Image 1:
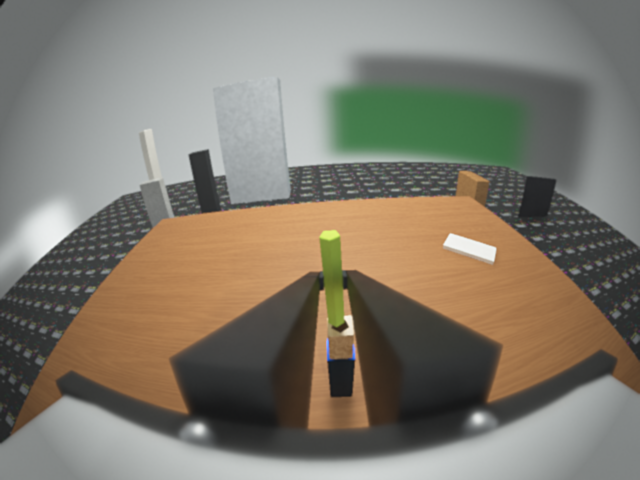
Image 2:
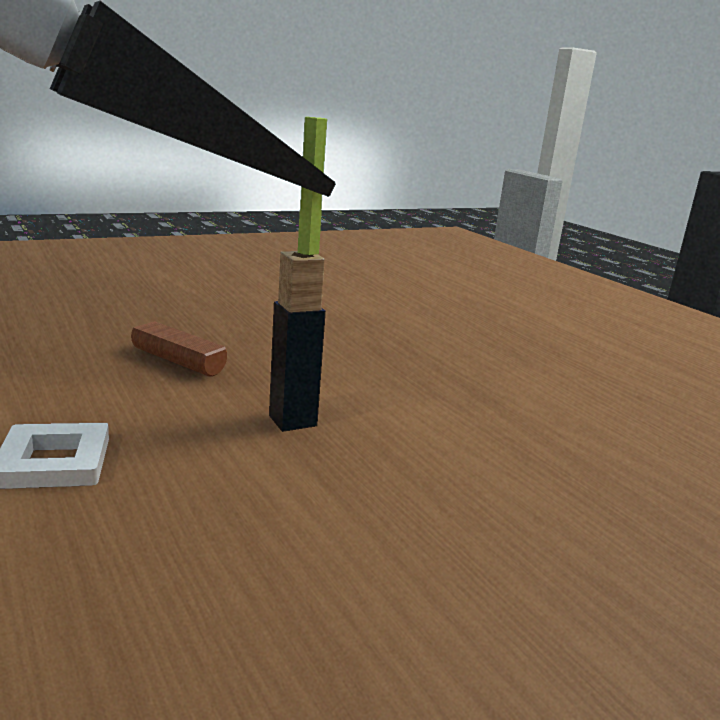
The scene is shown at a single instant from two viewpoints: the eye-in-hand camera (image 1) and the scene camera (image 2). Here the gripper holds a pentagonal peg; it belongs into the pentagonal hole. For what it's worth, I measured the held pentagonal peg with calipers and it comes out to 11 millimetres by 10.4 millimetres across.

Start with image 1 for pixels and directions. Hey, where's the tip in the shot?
[336, 321]
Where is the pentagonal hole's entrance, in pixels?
[340, 325]
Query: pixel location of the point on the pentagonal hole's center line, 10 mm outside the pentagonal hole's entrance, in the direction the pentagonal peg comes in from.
[340, 315]
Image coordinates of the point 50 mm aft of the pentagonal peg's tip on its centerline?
[331, 260]
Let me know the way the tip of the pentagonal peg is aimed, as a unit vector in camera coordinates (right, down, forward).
[0.08, 0.86, 0.50]
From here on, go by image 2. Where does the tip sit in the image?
[307, 253]
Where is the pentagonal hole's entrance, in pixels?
[302, 255]
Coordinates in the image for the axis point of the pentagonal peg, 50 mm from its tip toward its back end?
[313, 152]
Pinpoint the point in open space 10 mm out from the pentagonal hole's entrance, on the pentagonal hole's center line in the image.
[303, 235]
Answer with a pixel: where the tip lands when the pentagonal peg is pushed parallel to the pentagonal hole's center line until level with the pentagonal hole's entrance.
[307, 253]
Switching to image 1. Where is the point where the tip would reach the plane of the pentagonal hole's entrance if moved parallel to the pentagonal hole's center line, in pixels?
[336, 321]
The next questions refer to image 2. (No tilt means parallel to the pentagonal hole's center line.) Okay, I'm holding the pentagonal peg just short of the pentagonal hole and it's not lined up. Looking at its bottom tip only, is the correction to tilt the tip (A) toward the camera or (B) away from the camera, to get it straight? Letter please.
B
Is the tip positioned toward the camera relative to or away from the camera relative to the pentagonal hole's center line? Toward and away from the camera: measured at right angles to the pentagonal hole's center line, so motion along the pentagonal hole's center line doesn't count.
away
